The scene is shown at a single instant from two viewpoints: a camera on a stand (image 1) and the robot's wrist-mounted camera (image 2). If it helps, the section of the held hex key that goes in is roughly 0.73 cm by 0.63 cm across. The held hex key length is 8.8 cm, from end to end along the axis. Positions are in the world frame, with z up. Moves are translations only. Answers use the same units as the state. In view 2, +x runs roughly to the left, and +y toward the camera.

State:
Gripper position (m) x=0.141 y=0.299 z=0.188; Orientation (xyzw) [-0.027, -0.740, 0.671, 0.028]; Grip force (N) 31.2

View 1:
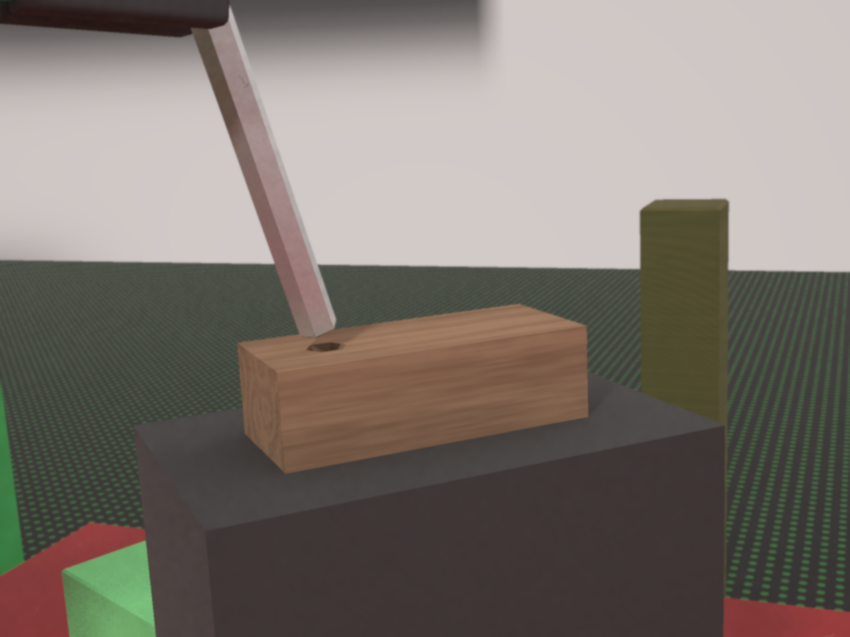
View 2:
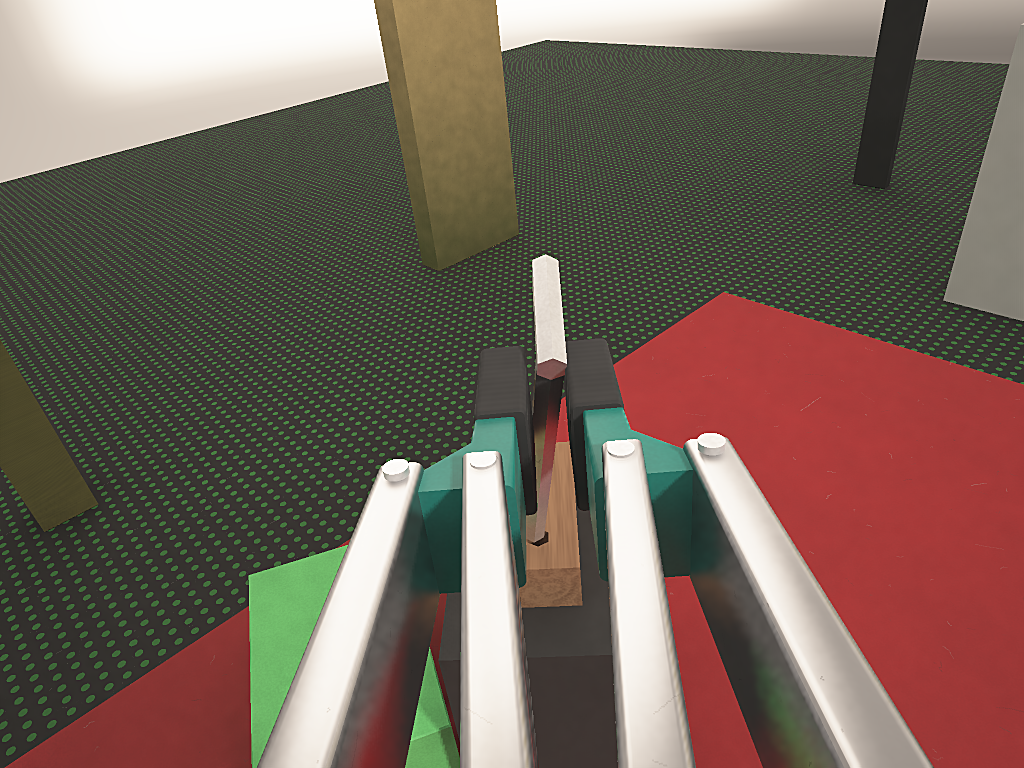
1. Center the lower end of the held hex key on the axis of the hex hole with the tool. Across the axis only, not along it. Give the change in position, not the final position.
x=-0.001 y=-0.001 z=0.000

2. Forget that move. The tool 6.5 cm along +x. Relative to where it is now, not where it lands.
x=0.065 y=0.000 z=0.000
